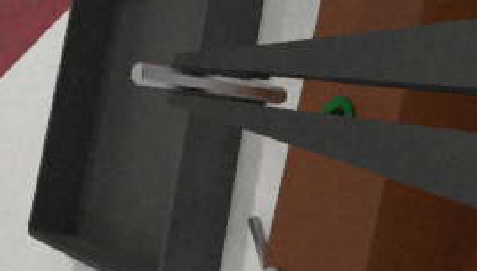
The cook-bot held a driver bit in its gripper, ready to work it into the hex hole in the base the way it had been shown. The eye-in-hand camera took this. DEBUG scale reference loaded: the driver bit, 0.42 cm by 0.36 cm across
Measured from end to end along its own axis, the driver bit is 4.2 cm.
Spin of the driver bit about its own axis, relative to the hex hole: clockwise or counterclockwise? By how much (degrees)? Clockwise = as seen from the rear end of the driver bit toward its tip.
Can't tell exactly from this view: probably between 5.0 degrees clockwise and 25.0 degrees counterclockwise. I'd look again from closer, or from another side.
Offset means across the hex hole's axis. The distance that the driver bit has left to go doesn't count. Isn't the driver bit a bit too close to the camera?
No
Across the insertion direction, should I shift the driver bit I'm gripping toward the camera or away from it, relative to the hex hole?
I should shift it toward the camera.
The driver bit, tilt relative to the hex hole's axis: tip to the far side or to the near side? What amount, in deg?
far side, 8.1 degrees
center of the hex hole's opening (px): [335, 116]
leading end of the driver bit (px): [281, 96]
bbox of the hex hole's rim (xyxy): [328, 106, 344, 127]
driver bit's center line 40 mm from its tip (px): [144, 74]
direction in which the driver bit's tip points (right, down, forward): [0.76, 0.13, 0.64]
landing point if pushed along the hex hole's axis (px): [315, 104]
